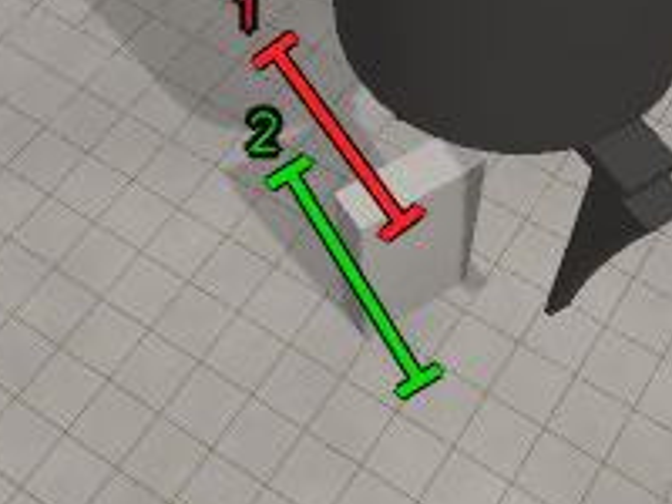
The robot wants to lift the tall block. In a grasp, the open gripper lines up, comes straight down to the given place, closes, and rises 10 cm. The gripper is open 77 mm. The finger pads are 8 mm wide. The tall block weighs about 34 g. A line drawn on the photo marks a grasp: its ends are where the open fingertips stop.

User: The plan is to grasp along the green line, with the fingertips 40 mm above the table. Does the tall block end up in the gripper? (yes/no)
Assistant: yes
